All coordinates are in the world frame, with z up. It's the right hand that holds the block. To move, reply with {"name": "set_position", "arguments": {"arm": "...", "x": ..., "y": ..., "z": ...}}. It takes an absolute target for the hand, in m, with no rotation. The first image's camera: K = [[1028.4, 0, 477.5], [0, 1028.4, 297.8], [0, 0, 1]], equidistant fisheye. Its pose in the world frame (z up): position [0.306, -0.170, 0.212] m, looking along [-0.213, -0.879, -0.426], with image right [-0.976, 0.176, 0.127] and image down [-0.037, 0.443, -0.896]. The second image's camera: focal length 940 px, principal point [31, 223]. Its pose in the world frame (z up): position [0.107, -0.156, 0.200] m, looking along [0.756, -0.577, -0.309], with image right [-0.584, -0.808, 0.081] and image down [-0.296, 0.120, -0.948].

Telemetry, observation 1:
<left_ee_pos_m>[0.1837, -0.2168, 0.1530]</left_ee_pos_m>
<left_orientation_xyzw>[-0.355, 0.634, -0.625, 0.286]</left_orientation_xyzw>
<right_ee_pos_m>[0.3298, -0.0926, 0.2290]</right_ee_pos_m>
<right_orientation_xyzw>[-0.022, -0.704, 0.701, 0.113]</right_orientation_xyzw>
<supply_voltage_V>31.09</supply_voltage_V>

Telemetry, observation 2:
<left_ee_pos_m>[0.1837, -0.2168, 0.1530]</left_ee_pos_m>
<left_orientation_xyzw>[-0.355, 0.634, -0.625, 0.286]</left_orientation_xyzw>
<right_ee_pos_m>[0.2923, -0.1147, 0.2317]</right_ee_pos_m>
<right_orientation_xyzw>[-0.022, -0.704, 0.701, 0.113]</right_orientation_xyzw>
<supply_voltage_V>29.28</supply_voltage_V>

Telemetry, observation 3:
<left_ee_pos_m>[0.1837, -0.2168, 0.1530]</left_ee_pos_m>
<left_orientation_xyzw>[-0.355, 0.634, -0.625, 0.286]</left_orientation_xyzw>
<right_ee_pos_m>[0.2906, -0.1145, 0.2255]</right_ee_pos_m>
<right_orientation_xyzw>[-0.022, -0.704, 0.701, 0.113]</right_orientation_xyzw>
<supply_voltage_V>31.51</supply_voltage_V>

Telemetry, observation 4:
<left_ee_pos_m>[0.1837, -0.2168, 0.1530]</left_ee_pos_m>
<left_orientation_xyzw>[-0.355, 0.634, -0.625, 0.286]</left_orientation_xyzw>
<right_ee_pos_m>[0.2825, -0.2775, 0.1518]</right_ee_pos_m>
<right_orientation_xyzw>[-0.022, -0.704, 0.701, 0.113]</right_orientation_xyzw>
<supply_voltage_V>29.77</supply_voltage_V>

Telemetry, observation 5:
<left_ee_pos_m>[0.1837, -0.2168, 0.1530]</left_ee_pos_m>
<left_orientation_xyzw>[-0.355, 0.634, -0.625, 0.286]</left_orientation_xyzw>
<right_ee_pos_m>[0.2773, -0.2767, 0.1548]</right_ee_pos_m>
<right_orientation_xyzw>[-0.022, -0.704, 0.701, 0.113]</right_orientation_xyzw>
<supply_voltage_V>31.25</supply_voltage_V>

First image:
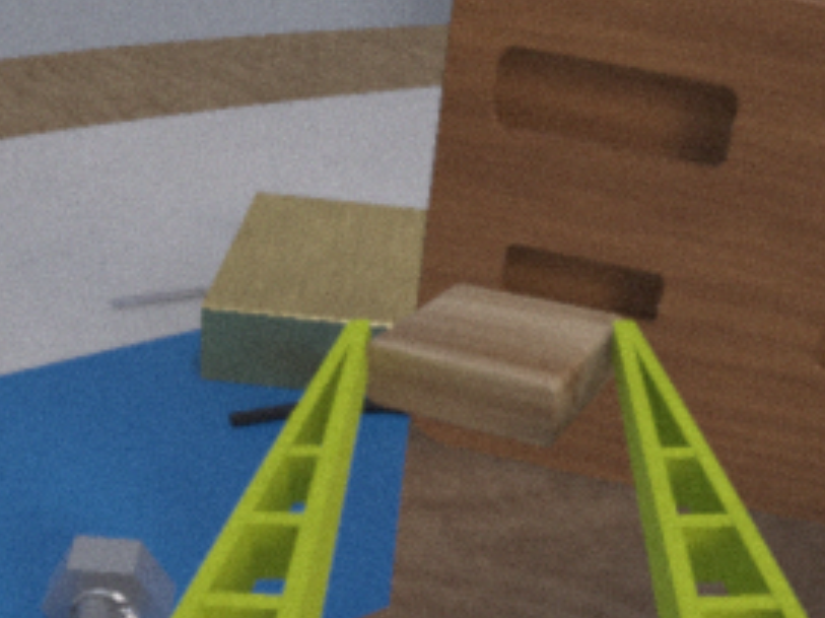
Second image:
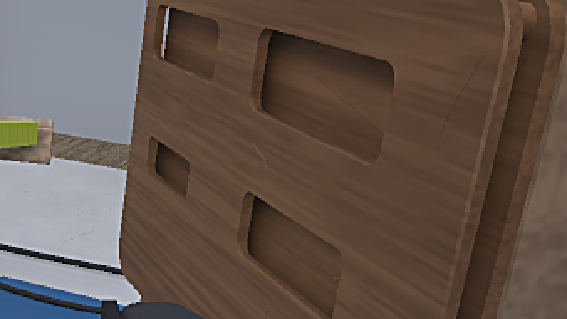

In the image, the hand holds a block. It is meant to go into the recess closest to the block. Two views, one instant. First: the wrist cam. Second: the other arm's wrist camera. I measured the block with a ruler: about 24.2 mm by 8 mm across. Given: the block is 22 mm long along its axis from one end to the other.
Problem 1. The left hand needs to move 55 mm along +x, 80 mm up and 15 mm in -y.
{"name": "set_position", "arguments": {"arm": "left", "x": 0.2387, "y": -0.2318, "z": 0.2330}}
